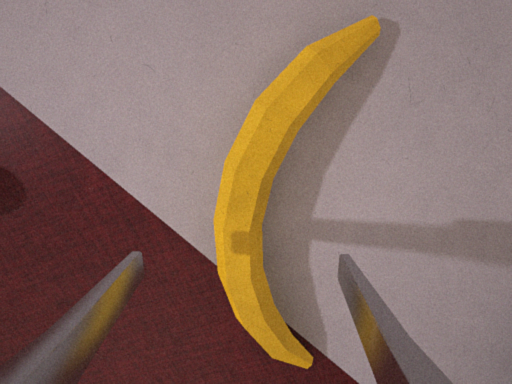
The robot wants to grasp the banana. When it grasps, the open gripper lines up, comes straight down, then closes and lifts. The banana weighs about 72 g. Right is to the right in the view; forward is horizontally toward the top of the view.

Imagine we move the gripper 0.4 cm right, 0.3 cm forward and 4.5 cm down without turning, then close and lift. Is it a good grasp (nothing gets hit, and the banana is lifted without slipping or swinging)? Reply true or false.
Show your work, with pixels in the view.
Open fingertips: [181, 215] and [327, 216]
Their height above the table: 0.3 cm
Way in: clear.
The fingers overlap it by 2.0 cm from their tips.
Width at the pads: 2.7 cm
Once gripped, the pads press on it about 5° from head-on.
Weight: about 72 g
Center of mass: [262, 224], 1.3 cm horizontally from the middle of where it's gripped
The pads can hold that.
Answer: true
